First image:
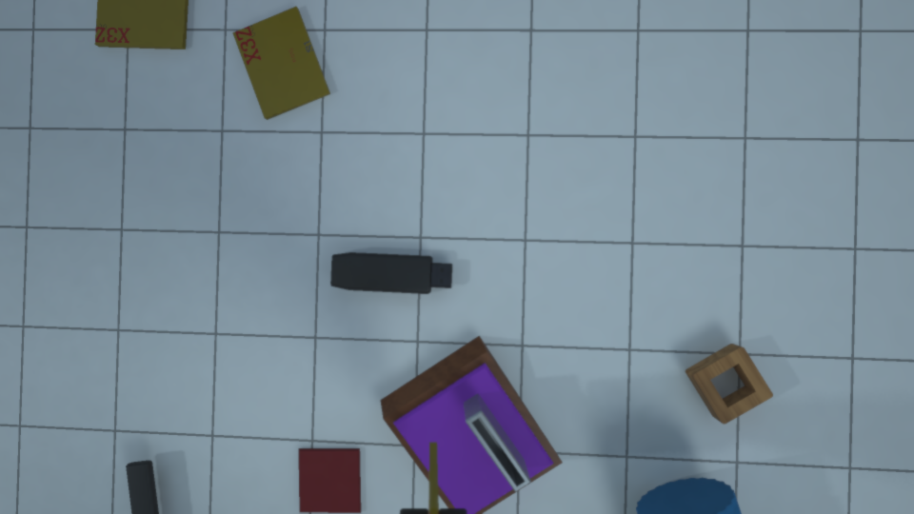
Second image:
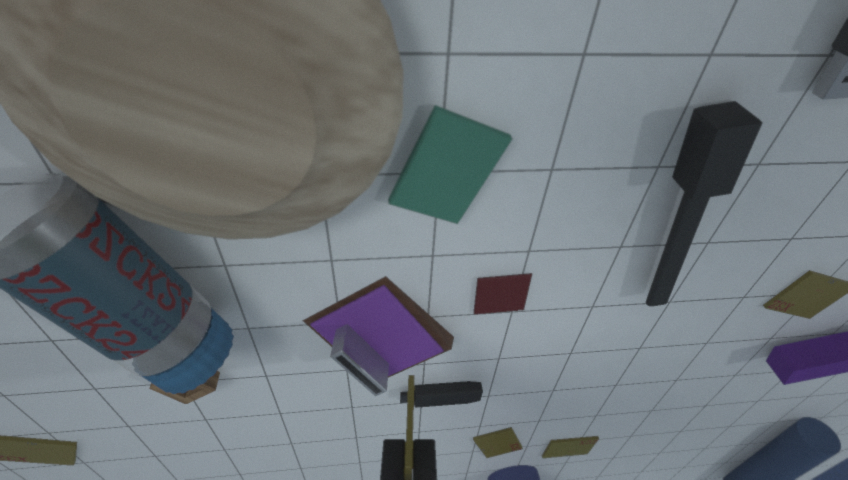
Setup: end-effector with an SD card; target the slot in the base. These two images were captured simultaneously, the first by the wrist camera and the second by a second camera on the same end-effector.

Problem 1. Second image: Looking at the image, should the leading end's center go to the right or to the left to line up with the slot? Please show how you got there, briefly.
Leading end at (411, 397), slot at (359, 375)
Gap along the axis ≈ 11.8 mm
Pushed straight in, it lands at (411, 370)
Its miss has a component of 51.8 px to the right
Scale that way ≈ 2.67 px/mm
Offset = 51.8 / 2.67 = 19.4 mm
=> left
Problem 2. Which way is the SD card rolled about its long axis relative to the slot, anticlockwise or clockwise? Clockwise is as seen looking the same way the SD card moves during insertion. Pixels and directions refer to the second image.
clockwise
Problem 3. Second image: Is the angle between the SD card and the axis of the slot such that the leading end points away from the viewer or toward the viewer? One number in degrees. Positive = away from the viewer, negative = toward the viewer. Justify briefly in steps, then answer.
If it were straight, the SD card would be seen about 53° from end-on
It's seen about 54° from end-on
Its back end leans 54 - 53 = 1° away from the viewer, so its leading end points toward the viewer
=> -1
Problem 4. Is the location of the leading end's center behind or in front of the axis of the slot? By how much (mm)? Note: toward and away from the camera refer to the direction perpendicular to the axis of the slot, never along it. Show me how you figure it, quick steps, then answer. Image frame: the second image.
The second image: leading end at (411, 397), slot at (359, 375)
The first image: leading end at (432, 482), slot at (498, 452)
Let g be the gap along the axis, d the offset away from the second image's camera, and s the offset to the right in the second image
s ≈ 19.4 mm
In the second image it looks 5.5 mm out along the axis: 0.78 g + 0.63 d - 0.04 s = 5.5
In the first image it looks 4.0 mm out along the axis: 0.46 g - 0.84 d - 0.27 s = 4.0
Solving: g = 11.7 mm, d = -4.6 mm
=> 4.6 mm in front
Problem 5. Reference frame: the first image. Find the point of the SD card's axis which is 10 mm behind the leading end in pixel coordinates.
(432, 502)
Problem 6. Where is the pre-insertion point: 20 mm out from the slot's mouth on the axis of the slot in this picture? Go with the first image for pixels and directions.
(506, 488)
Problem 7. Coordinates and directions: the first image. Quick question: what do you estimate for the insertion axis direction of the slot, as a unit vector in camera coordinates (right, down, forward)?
[-0.04, -0.15, 0.99]
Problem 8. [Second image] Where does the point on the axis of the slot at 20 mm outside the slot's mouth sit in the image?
(352, 422)
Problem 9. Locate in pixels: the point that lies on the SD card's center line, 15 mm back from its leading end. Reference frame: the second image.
(409, 436)
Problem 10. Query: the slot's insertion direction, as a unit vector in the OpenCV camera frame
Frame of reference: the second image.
[-0.01, -0.57, 0.82]
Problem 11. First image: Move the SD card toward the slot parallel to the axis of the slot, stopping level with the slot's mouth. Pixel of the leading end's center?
(432, 461)
